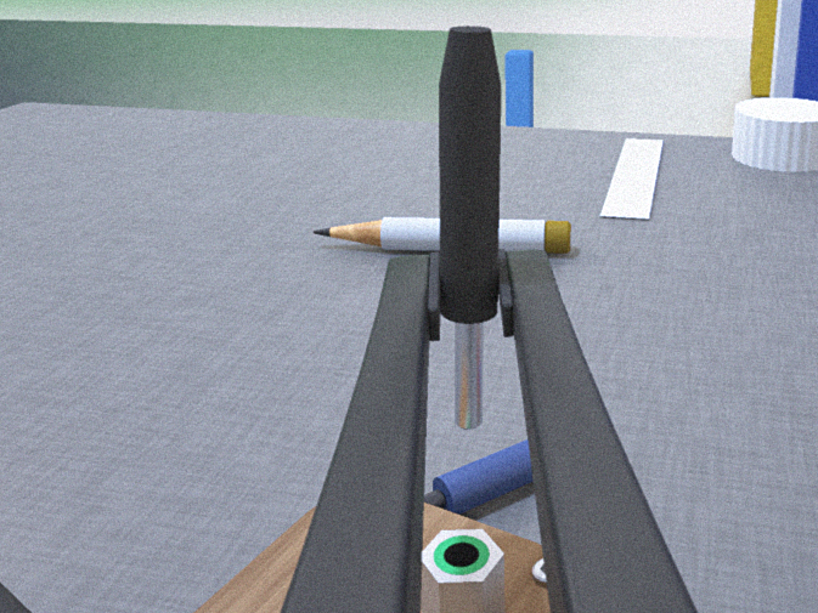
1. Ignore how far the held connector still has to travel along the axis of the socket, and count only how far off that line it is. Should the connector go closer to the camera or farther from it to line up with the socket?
Closer

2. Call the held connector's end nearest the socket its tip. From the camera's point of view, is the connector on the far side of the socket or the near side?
The far side

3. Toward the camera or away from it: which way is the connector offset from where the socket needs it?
Away

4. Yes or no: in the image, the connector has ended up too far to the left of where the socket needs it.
No

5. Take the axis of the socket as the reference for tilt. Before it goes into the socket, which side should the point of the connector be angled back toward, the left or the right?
It should be angled back toward the right.

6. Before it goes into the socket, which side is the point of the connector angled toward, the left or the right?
It's angled toward the left.

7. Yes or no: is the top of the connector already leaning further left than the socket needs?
no
